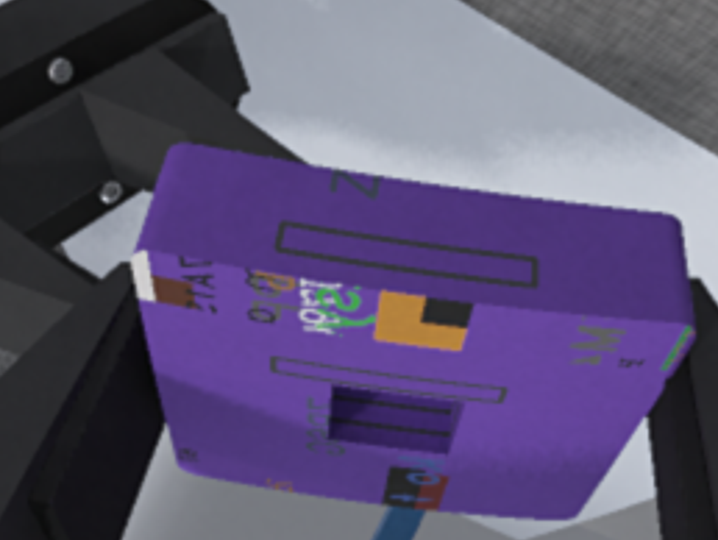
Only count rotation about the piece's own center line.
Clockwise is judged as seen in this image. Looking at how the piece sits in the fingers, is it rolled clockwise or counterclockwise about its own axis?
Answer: Clockwise

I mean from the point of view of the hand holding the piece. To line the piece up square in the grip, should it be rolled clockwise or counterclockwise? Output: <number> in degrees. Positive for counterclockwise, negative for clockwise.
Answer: 11

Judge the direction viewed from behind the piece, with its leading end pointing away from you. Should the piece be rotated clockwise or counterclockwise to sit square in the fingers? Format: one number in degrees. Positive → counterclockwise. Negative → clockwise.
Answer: 11
